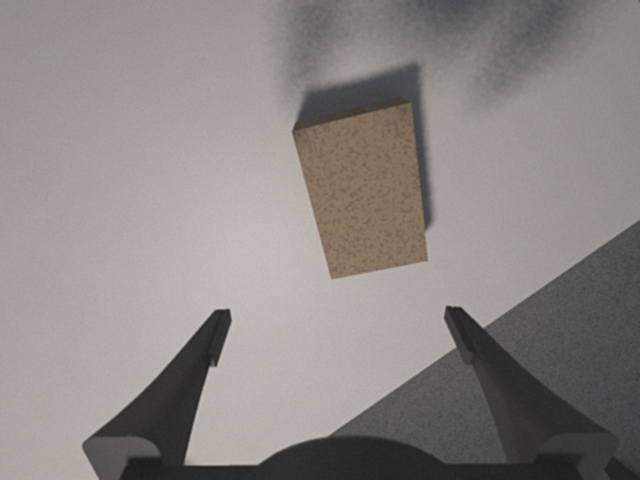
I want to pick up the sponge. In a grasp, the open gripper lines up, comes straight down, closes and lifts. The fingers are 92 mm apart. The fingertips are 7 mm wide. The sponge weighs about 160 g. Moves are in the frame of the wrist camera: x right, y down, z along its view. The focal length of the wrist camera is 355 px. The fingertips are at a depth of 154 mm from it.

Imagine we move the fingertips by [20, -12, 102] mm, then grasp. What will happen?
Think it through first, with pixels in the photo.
Open fingertips: [294, 267] and [422, 265]
Their height above the table: 19 mm
Way in: clear.
The fingers overlap it by 10 mm from their tips.
They meet a corner or a slope.
That's too steep for friction to hold.
Answer: It slips out as the fingers close.

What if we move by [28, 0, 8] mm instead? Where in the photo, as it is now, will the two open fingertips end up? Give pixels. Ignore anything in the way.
[296, 310] and [499, 308]
